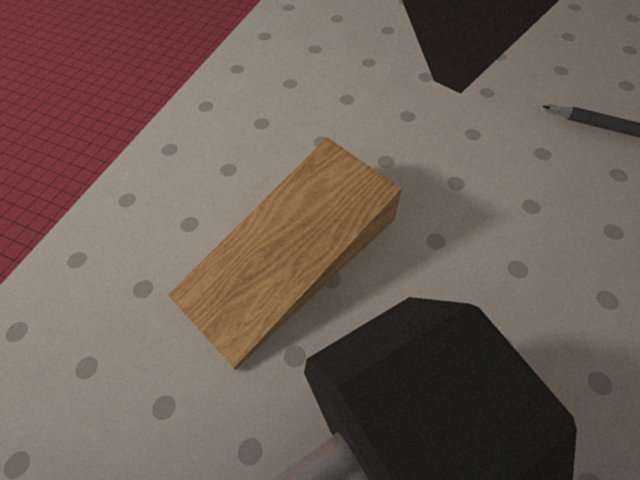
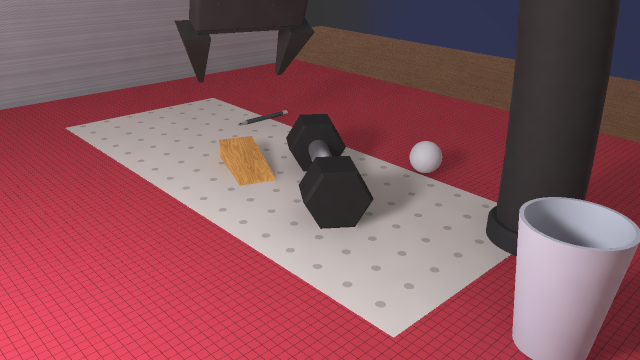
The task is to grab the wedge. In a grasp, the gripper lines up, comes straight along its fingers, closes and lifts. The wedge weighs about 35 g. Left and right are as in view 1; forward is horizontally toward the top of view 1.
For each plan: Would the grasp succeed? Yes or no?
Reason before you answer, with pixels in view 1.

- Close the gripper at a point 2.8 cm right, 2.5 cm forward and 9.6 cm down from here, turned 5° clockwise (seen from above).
Open fingertips: [290, 126] and [442, 237]
Their height above the table: 1.8 cm
Way in: clear.
The fingers overlap it by 0.6 cm from their tips.
Width at the pads: 4.3 cm
Once gripped, the pads press on it head-on.
Weight: about 35 g
Center of mass: [307, 230]
The pads can hold that.
Answer: Yes
